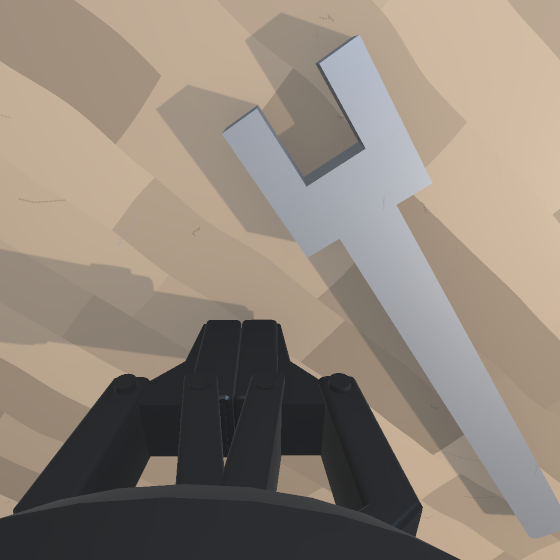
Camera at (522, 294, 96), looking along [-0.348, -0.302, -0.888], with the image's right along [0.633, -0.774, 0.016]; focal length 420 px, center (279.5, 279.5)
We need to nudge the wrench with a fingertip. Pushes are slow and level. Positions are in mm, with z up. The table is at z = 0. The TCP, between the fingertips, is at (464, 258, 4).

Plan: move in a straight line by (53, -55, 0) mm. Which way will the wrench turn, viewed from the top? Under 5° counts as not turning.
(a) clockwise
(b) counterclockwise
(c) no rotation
a
